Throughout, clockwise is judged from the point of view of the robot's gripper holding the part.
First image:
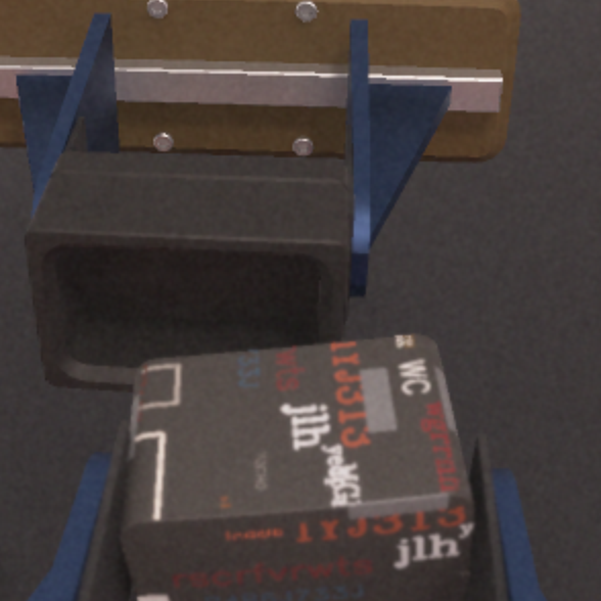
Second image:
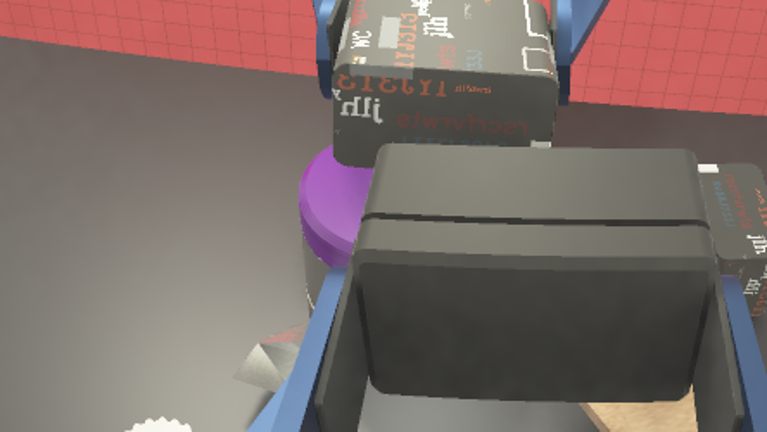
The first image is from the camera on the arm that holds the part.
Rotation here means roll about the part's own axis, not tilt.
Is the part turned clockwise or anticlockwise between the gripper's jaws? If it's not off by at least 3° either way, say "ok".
Anticlockwise
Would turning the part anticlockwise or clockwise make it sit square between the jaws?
Clockwise
